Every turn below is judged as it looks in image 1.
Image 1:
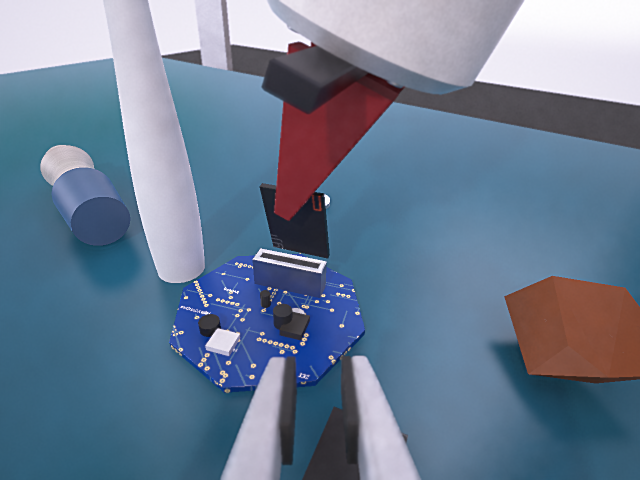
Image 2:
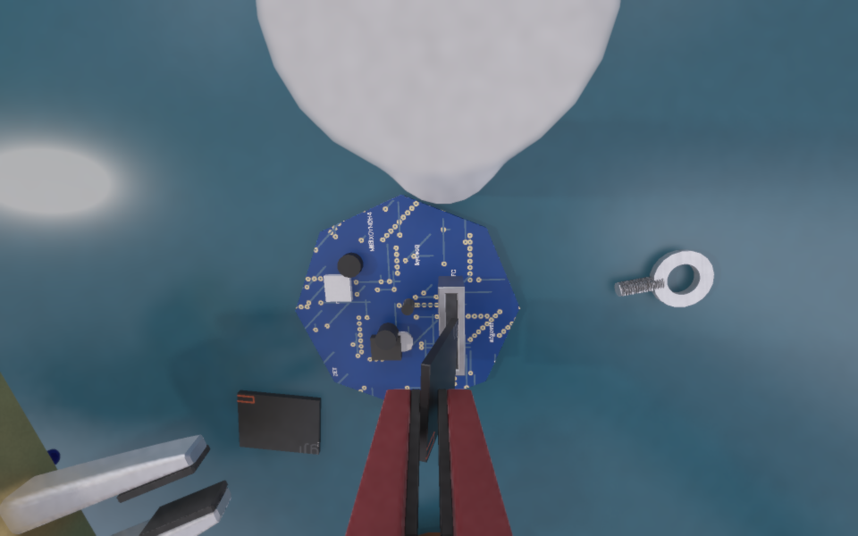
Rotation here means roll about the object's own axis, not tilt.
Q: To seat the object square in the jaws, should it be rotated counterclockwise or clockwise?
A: counterclockwise

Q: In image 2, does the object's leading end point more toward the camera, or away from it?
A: away
